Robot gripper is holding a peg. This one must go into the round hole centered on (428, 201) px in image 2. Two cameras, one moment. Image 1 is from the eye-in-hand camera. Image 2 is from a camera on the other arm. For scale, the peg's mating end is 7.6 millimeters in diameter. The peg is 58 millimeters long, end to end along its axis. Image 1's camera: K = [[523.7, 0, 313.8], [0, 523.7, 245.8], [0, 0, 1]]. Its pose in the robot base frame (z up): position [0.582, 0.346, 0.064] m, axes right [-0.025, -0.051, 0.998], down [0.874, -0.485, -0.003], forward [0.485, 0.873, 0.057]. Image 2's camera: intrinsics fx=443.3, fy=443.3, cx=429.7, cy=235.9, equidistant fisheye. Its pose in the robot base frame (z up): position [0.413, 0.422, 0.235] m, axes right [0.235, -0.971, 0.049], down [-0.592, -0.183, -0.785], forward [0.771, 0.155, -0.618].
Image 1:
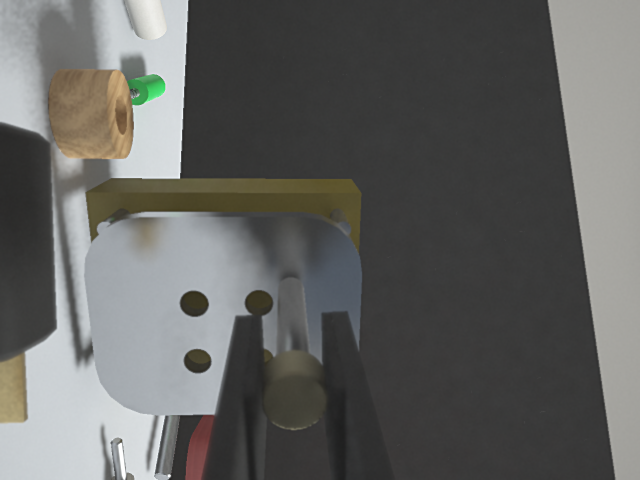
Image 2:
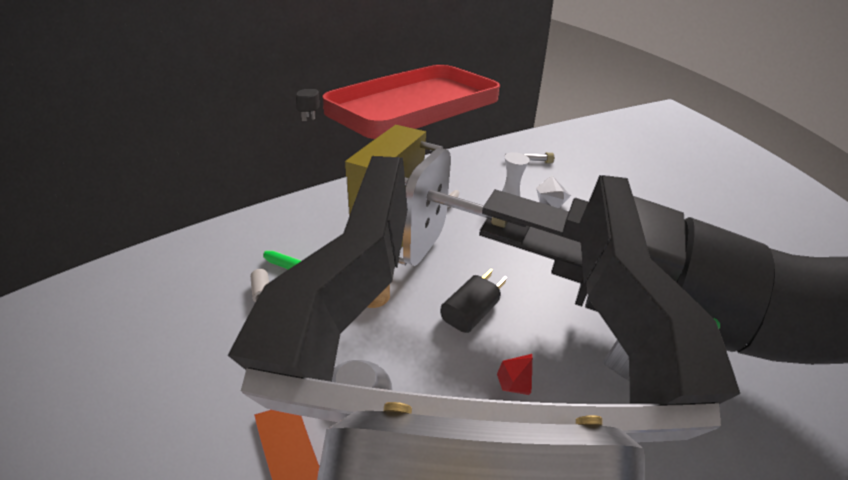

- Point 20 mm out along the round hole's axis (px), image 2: (453, 209)
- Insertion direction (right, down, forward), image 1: [-0.06, -0.30, 0.95]
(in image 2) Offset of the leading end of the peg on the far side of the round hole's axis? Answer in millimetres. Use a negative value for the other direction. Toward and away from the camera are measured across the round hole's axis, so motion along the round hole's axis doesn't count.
-10
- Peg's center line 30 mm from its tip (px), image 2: (468, 206)
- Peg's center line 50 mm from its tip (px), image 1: (294, 379)
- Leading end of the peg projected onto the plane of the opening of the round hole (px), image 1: (290, 285)
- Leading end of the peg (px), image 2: (428, 194)
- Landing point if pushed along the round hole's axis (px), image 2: (425, 193)
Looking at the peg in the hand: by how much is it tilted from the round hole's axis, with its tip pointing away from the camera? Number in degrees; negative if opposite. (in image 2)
0
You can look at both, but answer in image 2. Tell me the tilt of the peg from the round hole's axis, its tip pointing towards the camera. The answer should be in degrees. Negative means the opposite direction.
0
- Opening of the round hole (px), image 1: (259, 303)
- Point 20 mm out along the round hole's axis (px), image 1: (255, 333)
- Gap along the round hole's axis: 2 mm
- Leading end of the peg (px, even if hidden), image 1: (290, 288)
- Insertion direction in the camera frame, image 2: [-0.90, -0.30, 0.31]
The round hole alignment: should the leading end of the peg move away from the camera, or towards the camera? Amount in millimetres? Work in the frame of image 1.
Away, 6 mm
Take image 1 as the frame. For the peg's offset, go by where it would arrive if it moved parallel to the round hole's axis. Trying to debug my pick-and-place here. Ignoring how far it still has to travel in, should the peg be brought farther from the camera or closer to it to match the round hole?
Farther
